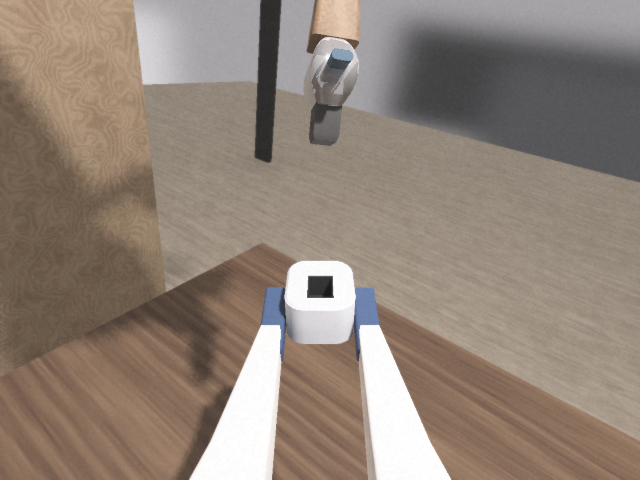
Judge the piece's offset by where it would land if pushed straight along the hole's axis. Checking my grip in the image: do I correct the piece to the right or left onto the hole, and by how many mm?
Left, 0.6 mm
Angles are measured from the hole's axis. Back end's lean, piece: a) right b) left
a
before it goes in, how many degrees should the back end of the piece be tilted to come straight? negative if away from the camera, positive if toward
+23°
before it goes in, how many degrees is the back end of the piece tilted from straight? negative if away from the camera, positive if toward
-23°
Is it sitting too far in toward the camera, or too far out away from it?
Too far in toward the camera
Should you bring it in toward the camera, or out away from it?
Out away from it
